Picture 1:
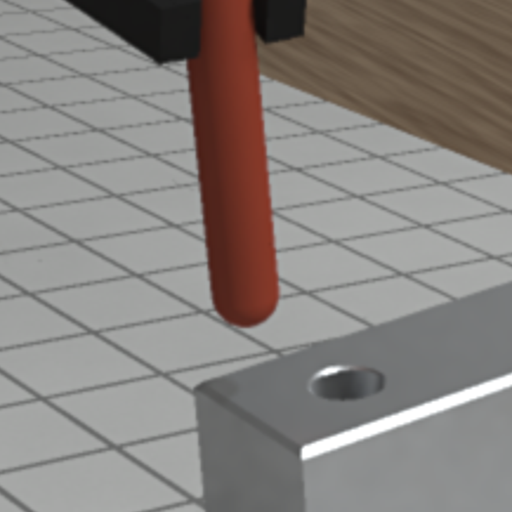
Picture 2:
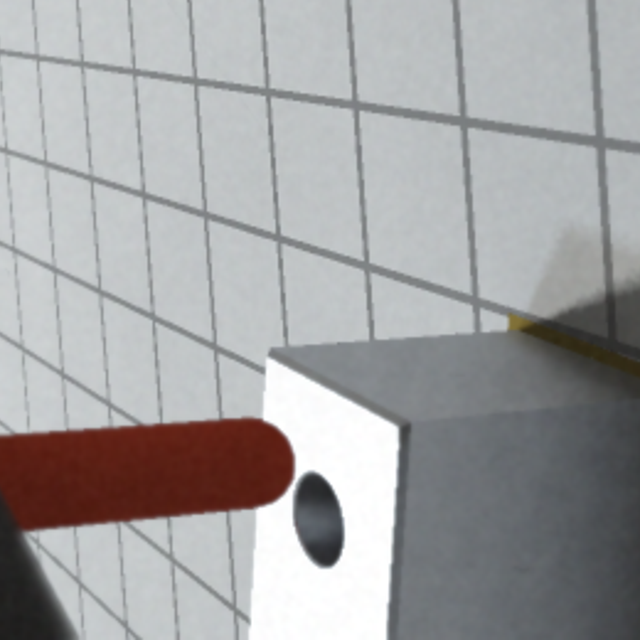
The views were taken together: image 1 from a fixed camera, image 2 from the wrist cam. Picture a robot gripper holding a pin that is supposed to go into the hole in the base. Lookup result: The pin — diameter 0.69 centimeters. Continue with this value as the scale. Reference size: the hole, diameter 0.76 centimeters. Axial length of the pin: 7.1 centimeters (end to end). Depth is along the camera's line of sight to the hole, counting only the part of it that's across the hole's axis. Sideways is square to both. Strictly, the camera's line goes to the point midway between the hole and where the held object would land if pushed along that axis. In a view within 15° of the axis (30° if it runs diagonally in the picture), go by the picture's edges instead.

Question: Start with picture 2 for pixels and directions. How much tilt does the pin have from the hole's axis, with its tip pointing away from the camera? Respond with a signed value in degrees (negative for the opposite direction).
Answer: 1

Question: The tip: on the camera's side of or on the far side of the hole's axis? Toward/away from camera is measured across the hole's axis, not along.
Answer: Camera's side

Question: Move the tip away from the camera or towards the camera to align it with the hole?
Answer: Away

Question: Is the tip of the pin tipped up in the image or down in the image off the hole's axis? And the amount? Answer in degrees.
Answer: Down, 1 degree
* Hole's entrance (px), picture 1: (347, 383)
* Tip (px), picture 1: (248, 324)
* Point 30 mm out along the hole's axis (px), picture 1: (330, 106)
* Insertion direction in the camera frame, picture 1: [0.05, 0.91, 0.41]
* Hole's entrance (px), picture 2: (317, 519)
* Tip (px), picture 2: (289, 459)
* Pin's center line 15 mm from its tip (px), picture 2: (124, 473)
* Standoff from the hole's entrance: 7 mm
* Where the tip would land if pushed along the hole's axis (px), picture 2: (361, 451)
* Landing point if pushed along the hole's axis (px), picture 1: (253, 387)

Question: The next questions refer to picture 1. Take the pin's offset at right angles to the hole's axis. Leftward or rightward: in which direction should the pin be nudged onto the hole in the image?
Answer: Rightward

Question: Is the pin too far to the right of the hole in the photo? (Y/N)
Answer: N

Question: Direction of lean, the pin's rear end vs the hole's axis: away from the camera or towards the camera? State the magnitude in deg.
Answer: Towards, 1 degree
